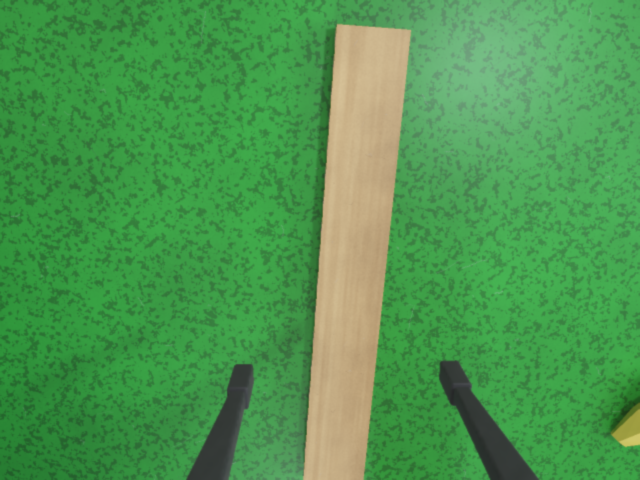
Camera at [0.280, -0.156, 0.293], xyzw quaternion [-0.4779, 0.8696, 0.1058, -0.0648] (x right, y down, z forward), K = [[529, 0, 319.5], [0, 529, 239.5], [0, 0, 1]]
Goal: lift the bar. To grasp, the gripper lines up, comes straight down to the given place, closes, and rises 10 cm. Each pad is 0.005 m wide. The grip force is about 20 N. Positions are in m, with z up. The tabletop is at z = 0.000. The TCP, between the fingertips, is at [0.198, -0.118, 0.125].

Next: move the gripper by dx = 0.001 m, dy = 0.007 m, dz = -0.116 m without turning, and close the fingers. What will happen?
A finger hits the bar on the way in.
